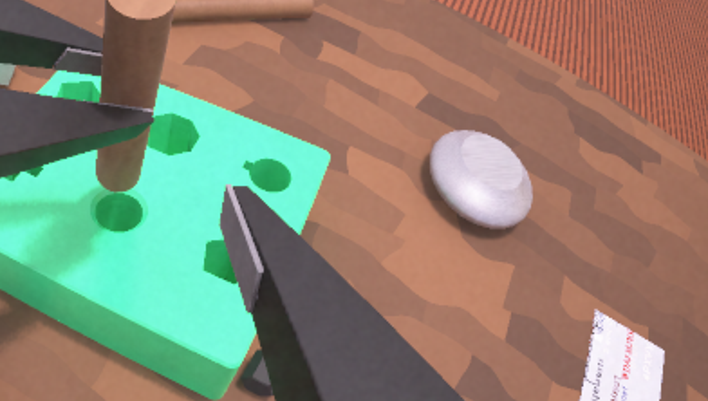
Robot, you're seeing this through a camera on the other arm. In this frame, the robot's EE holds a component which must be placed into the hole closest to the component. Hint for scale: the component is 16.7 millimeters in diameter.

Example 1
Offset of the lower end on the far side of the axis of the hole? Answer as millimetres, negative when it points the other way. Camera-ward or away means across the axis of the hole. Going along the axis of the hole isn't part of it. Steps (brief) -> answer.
Lower end at (118, 171), hole at (119, 209)
Gap along the axis ≈ 19.6 mm
Pushed straight in, it lands at (116, 203)
Its miss has a component of 5.8 px away from the camera
Scale that way ≈ 2.05 px/mm
Offset = 5.8 / 2.05 = 2.8 mm
So: 2.8

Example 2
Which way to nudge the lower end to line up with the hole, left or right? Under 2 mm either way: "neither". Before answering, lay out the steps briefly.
Lower end at (118, 171), hole at (119, 209)
Gap along the axis ≈ 19.6 mm
Pushed straight in, it lands at (116, 203)
Its miss has a component of 2.7 px left
Scale that way ≈ 2.55 px/mm
Offset = 2.7 / 2.55 = 1.1 mm
So: neither

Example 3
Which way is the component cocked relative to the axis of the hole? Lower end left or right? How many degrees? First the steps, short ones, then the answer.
Lower end at (118, 171)
50 mm back along its center line: (127, 99)
If it were straight, that would be at (122, 68)
The difference has a component of 6.7 px right
At about 3.29 px/mm, that's 6.7 / 3.29 = 2.0 mm
Its top leans asin(2.0 / 50) = 2° that way, so its lower end points left
So: 2 degrees left

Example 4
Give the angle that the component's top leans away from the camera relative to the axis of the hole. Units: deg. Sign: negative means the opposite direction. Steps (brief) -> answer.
If it were straight, the component would be seen about 40° from end-on
It's seen about 26° from end-on
Its top leans 40 - 26 = 14° toward the camera, so its lower end points away from the camera
So: -14

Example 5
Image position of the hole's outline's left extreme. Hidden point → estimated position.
(94, 208)

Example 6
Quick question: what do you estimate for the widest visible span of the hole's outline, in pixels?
48

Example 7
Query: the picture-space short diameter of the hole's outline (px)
39

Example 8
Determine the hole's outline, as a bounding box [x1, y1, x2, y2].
[95, 190, 143, 229]

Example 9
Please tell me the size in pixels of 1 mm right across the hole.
2.6

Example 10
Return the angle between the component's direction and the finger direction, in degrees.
59

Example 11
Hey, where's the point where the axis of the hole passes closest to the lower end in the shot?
(120, 177)
